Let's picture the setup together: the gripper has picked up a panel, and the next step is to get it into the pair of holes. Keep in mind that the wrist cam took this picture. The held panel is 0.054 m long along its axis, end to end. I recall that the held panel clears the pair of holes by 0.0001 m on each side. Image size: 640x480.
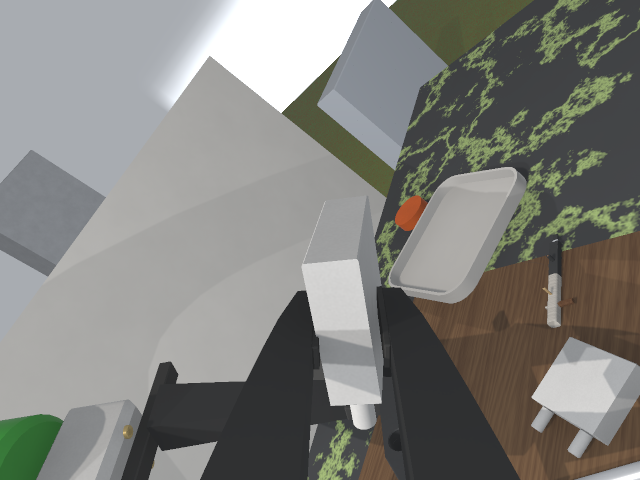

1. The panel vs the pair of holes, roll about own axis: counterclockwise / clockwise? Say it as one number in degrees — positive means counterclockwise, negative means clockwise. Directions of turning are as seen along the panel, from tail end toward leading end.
-5
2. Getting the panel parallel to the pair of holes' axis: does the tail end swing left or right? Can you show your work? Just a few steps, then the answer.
Leading end at (367, 390)
50 mm back along its center line: (341, 239)
If it were straight, that would be at (300, 267)
The difference has a component of 50.5 px right
At about 3.91 px/mm, that's 50.5 / 3.91 = 12.9 mm
Its tail end leans asin(12.9 / 50) = 15° that way, so its leading end points left
Answer: left
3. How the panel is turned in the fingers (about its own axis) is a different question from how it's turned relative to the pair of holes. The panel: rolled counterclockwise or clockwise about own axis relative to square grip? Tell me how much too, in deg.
clockwise, 6 deg
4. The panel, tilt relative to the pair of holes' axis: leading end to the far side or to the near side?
near side
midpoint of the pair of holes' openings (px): (394, 401)
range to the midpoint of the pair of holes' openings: 16.9 cm
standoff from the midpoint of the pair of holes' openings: 6.9 mm
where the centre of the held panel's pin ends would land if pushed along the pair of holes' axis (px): (375, 404)
